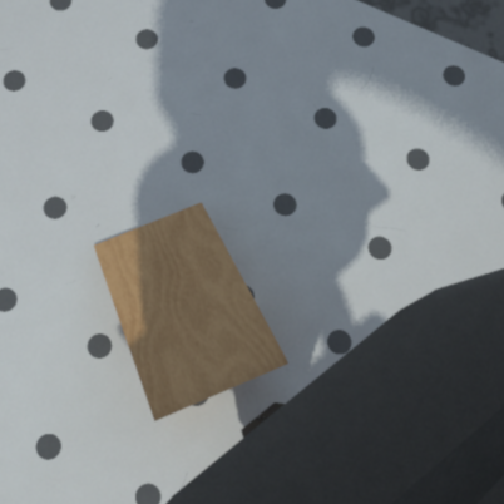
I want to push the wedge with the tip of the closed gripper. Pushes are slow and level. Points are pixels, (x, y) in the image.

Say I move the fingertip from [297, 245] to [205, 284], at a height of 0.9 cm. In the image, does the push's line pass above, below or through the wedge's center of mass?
Above it

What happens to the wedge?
It slides, and turns counterclockwise by about 20° (seen from above).
